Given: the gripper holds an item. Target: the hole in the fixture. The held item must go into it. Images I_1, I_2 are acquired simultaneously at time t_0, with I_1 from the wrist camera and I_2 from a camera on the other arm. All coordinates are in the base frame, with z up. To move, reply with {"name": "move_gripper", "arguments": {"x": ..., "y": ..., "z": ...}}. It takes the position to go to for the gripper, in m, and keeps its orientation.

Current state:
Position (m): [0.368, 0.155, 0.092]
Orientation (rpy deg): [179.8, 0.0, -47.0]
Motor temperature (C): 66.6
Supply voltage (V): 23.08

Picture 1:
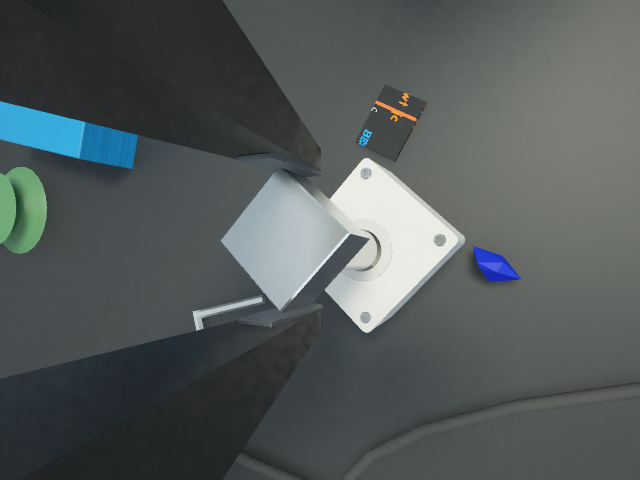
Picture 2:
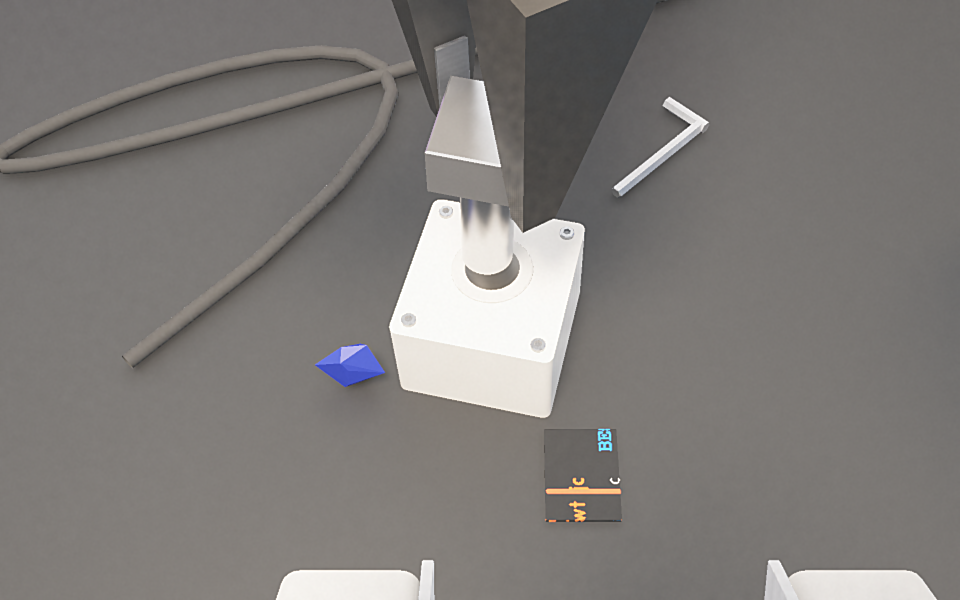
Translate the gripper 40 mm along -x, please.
{"name": "move_gripper", "arguments": {"x": 0.328, "y": 0.155, "z": 0.092}}
